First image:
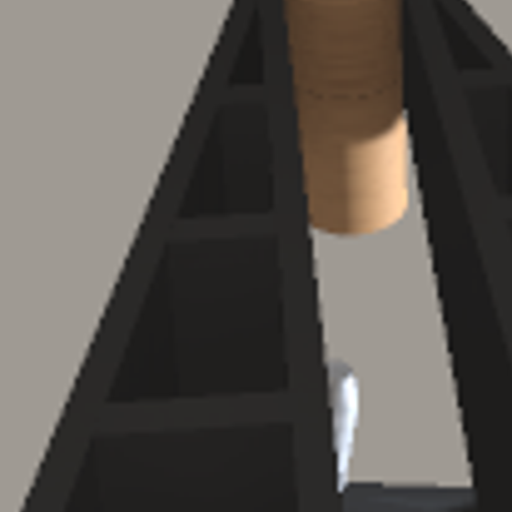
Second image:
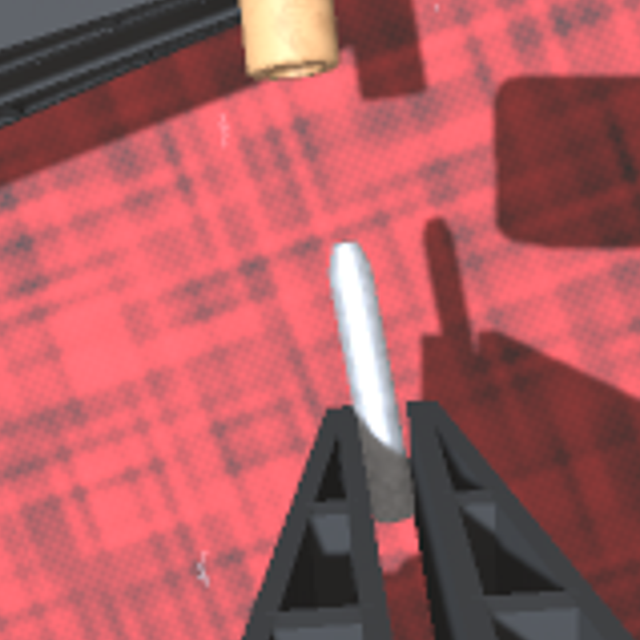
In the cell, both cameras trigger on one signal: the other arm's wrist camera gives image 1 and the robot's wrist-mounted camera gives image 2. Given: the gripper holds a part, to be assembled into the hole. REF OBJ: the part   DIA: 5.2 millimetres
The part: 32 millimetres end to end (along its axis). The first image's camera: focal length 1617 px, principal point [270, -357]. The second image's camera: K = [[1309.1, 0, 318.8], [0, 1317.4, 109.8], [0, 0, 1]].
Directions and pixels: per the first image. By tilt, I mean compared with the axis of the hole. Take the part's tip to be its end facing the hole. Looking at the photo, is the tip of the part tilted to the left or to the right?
To the right.
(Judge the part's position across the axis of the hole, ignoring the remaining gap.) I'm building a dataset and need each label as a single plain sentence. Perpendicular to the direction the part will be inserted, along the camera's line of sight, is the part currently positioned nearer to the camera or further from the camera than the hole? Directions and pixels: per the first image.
It is positioned further from the camera.
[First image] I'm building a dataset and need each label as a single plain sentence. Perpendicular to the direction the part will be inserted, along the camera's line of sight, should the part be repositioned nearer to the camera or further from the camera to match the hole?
It should be repositioned nearer to the camera.
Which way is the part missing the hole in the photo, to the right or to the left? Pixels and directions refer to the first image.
It's missing it to the left.
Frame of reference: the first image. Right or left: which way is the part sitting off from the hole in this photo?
left
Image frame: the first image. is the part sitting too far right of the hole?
no
